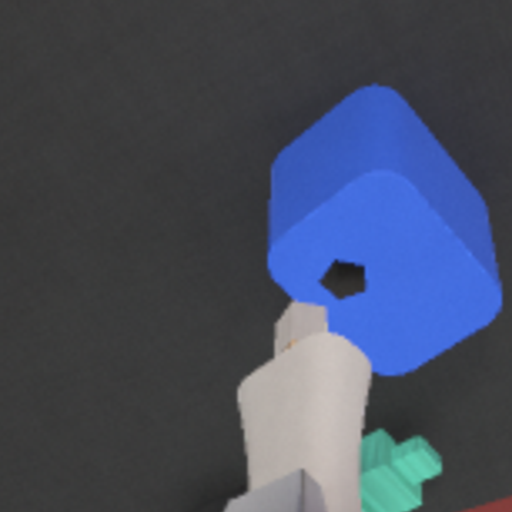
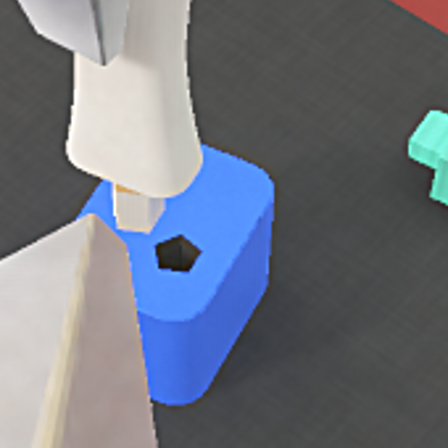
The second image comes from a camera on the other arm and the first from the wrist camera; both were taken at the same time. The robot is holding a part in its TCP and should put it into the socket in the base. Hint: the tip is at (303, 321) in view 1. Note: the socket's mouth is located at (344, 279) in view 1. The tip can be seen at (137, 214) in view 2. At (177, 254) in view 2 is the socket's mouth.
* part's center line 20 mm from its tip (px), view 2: (133, 119)
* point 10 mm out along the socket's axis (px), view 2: (176, 215)
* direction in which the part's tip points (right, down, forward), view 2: [-0.03, 0.47, 0.88]
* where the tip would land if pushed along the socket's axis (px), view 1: (304, 232)
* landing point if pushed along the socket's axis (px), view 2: (141, 300)
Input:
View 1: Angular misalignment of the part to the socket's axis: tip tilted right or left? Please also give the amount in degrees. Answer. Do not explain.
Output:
0 deg
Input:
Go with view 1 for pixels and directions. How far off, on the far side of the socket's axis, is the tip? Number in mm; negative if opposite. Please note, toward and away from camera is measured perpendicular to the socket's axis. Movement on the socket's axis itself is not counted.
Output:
-8.9
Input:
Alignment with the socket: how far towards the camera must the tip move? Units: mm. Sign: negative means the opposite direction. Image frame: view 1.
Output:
-8.9
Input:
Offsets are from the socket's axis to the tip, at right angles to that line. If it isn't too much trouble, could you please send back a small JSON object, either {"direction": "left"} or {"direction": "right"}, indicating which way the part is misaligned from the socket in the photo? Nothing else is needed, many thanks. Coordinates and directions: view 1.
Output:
{"direction": "left"}
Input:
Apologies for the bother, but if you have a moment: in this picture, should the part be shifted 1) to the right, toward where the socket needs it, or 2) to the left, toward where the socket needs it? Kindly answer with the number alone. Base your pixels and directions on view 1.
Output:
1
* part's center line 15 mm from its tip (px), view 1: (303, 393)
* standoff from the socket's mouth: 21.5 mm
